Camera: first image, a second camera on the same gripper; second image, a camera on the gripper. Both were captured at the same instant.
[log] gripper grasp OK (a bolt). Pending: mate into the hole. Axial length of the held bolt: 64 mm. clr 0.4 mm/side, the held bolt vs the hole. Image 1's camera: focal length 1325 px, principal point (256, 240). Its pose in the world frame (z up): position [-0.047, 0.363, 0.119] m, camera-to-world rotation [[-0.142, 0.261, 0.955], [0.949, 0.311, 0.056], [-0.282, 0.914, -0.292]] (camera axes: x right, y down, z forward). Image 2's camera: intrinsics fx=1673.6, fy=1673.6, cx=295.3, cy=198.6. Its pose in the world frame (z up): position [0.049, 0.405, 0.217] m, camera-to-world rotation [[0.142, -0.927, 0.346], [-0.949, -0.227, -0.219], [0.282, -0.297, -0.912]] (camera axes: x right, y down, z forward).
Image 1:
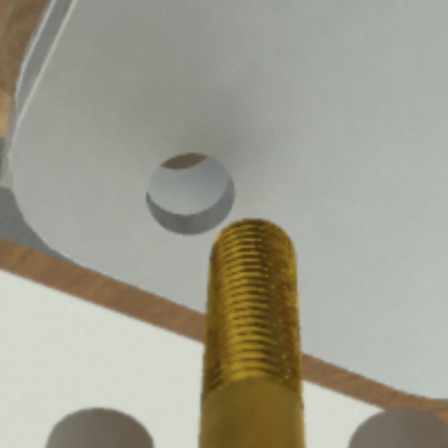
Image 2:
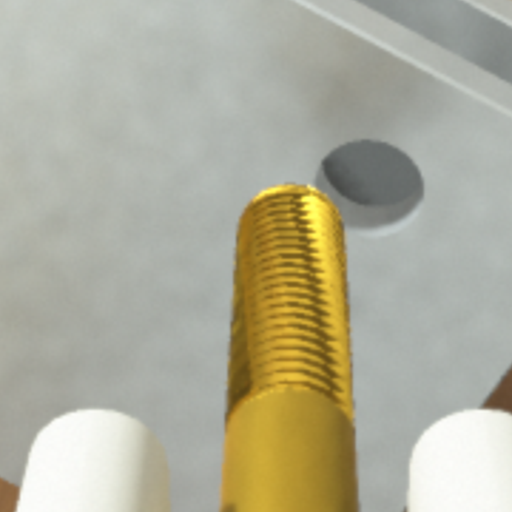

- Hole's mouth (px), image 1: (190, 194)
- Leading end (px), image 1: (252, 254)
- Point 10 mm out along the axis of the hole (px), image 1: (197, 228)
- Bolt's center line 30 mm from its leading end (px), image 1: (252, 401)
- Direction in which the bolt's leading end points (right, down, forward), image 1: [0.00, -0.46, 0.89]
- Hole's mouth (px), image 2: (368, 189)
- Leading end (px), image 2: (291, 229)
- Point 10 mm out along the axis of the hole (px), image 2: (359, 240)
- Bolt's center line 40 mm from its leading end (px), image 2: (289, 499)
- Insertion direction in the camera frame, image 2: [0.13, -0.48, 0.87]
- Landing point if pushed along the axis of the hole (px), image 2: (307, 164)
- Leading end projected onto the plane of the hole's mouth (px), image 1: (239, 209)

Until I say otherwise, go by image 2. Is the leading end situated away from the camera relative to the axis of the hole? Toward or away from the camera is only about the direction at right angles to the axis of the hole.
No

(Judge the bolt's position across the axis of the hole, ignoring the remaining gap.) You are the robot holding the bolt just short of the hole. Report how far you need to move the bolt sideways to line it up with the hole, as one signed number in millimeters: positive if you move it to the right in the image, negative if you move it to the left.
+6 mm

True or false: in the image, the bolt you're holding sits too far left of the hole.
True

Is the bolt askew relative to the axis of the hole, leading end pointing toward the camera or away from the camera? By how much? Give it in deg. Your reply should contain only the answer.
Away, 3°

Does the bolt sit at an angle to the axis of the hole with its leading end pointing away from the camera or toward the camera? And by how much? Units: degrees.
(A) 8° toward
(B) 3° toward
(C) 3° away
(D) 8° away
C

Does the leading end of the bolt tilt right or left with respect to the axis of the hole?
Left

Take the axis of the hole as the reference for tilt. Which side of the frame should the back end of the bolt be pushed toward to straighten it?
Left

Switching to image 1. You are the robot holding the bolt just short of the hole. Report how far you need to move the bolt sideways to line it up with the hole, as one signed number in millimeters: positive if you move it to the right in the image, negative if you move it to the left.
-5 mm

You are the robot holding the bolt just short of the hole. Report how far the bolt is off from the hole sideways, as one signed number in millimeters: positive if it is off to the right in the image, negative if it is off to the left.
+5 mm
